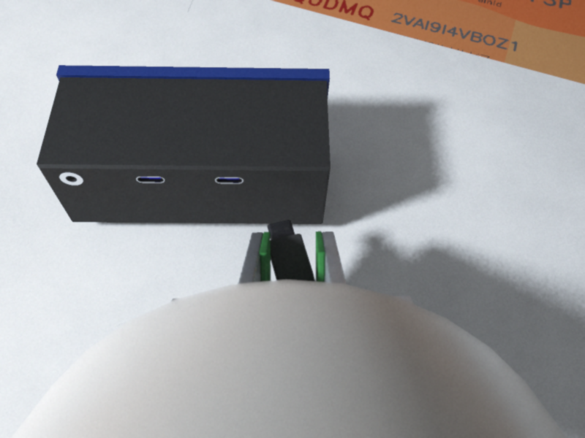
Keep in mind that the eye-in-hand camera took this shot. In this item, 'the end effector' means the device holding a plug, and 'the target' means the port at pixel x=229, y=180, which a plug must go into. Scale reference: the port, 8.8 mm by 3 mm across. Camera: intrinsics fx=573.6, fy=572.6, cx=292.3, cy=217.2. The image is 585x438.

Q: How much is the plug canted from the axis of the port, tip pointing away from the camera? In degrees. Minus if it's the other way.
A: 2
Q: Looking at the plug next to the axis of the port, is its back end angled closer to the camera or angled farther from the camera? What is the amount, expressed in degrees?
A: 2 deg closer
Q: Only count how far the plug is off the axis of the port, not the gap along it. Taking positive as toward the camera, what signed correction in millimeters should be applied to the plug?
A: +4.7 mm
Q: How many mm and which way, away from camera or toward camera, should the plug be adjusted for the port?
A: 4.7 mm toward the camera.
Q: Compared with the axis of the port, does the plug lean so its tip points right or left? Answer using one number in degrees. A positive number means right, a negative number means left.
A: -15
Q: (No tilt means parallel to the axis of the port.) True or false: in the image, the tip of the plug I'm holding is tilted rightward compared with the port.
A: False
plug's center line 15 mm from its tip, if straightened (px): (278, 263)
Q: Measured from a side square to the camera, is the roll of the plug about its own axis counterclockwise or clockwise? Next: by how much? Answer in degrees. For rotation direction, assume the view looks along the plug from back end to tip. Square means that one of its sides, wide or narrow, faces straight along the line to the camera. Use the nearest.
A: 6 deg clockwise
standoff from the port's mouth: 13.4 mm
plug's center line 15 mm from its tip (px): (290, 262)
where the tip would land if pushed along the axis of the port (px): (279, 189)
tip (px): (278, 223)
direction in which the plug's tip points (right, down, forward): [-0.26, -0.83, 0.50]
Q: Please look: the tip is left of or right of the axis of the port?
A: right
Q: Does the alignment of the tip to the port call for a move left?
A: yes
